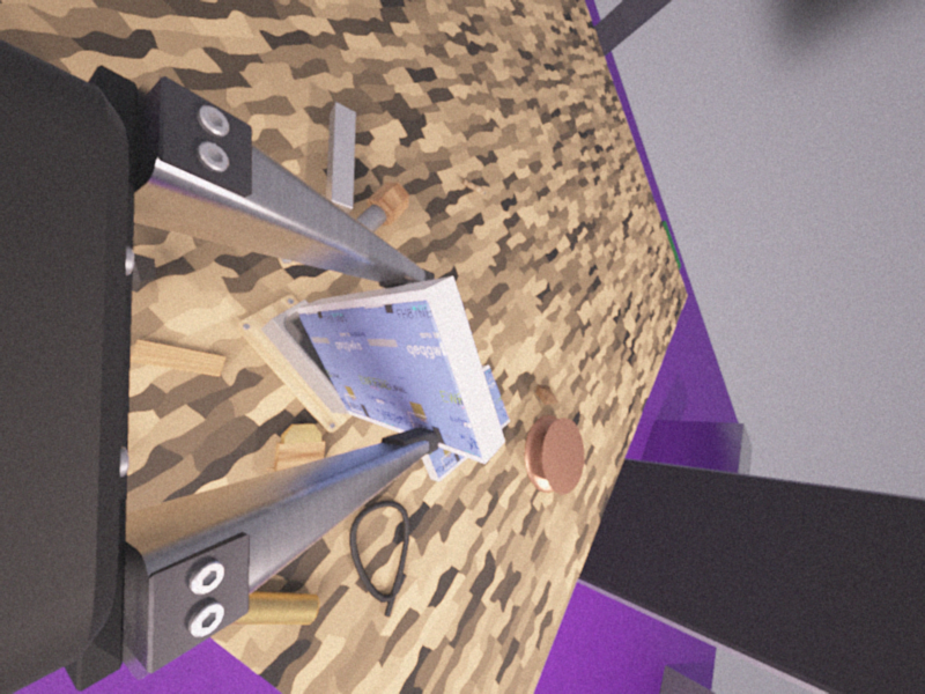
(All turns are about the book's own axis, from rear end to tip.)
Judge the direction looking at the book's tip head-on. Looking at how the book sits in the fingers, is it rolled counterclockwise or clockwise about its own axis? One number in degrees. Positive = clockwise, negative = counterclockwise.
28

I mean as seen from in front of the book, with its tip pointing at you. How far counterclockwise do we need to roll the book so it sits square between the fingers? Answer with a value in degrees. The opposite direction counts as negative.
28

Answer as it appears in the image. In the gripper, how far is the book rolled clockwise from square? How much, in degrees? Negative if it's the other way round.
-28

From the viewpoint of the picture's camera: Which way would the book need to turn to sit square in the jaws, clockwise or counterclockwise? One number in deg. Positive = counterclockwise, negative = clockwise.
-28
